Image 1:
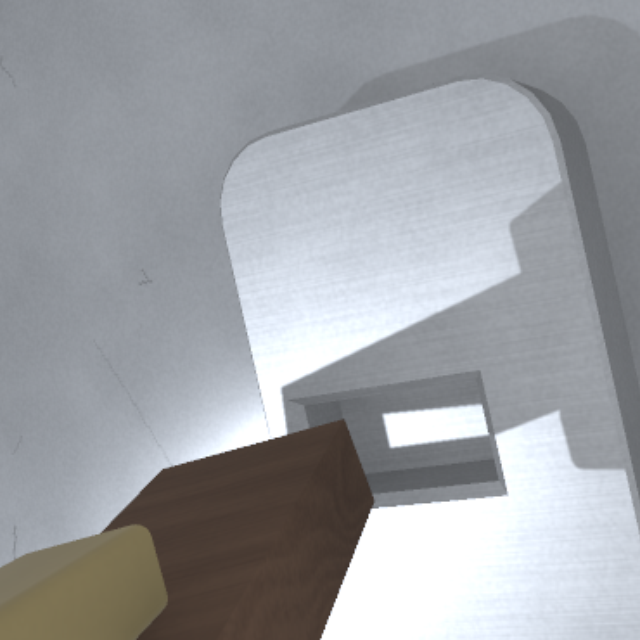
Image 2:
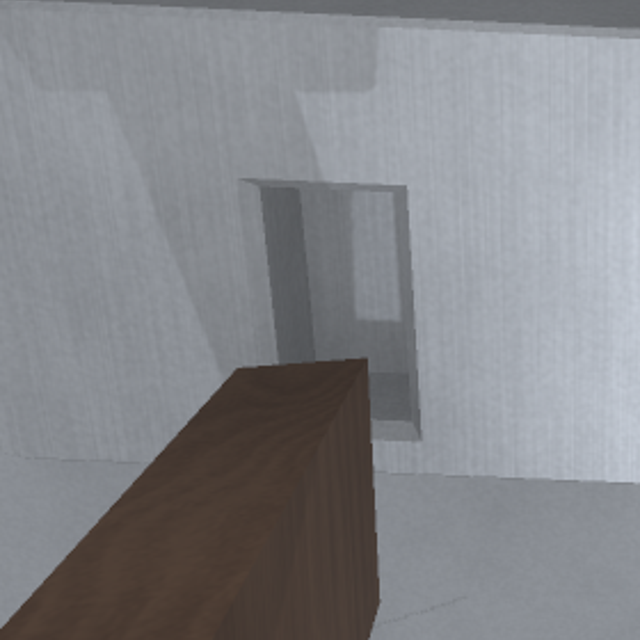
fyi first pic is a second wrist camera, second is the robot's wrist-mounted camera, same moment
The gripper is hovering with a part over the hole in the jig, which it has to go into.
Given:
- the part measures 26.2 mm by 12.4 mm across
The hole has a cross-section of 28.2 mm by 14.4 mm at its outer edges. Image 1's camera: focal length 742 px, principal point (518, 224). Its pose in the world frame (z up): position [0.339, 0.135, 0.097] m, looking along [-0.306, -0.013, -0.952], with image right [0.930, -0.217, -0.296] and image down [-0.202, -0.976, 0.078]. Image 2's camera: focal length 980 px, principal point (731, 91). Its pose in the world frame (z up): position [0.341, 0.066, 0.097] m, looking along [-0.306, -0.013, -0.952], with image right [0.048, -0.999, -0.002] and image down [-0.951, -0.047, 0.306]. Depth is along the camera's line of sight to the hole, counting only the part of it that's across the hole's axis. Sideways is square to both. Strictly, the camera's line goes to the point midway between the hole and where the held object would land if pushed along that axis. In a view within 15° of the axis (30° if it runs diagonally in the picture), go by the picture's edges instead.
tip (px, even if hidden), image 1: (271, 481)
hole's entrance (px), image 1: (392, 445)
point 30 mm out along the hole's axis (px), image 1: (259, 550)
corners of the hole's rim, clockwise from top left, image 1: (298, 408), (472, 382), (495, 485), (319, 503)
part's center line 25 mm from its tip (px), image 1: (185, 609)
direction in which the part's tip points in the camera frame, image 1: [0.03, -0.19, 0.98]
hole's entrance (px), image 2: (333, 316)
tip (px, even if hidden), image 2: (312, 483)
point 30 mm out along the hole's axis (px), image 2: (183, 517)
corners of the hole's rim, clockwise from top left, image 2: (252, 192), (393, 198), (407, 430), (278, 424)
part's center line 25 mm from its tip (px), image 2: (234, 632)
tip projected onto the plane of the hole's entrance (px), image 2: (344, 429)
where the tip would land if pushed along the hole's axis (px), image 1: (307, 457)

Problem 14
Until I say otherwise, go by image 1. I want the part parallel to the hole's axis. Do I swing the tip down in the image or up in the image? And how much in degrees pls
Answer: down, 14°

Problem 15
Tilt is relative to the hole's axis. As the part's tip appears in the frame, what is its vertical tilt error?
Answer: Tip tilted up

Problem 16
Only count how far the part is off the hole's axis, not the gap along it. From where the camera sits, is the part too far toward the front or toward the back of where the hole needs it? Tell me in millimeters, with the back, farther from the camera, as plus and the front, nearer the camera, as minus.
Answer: +13.2 mm

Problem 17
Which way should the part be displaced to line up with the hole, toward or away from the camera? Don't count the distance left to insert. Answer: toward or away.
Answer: toward

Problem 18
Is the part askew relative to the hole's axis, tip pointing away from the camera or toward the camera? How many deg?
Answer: away, 9°

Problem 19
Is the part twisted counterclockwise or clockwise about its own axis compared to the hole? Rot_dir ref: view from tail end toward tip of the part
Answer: counterclockwise
